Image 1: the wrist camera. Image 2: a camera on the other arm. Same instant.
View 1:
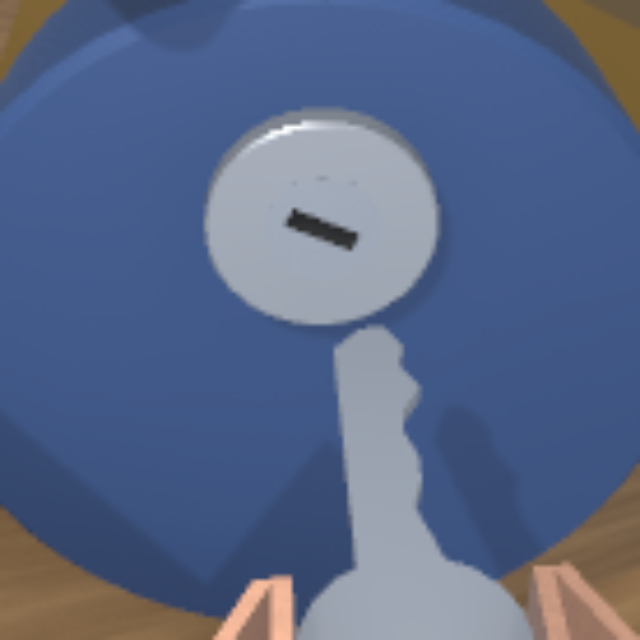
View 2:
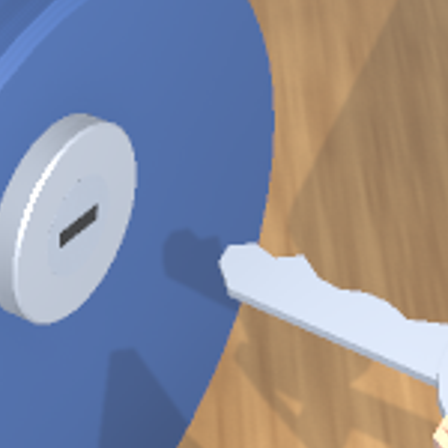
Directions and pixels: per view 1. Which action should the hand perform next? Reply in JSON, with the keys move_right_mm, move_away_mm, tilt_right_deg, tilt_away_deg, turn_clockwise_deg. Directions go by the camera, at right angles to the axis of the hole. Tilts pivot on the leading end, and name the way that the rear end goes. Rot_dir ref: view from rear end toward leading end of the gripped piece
{"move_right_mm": -4.3, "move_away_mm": -2.4, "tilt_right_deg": -1, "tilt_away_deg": -7, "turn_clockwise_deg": 27}
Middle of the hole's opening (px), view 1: (322, 229)
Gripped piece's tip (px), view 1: (371, 334)
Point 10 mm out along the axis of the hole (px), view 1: (326, 273)
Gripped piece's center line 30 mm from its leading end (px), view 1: (401, 554)
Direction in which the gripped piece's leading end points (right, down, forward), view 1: [-0.07, -0.72, 0.69]
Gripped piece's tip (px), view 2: (224, 257)
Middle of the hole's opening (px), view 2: (78, 225)
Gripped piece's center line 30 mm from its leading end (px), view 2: (436, 349)
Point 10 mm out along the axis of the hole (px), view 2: (140, 250)
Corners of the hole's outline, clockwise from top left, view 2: (59, 233), (97, 202), (97, 218), (58, 249)
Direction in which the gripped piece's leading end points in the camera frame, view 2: [-0.82, -0.42, 0.39]
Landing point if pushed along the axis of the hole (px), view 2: (99, 208)
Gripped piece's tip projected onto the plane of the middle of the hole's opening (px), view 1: (359, 242)
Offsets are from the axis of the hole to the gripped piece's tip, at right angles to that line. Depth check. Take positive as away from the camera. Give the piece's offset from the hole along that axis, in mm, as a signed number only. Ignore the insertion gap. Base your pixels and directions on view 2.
+3.8
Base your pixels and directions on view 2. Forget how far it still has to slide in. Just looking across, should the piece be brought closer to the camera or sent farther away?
closer
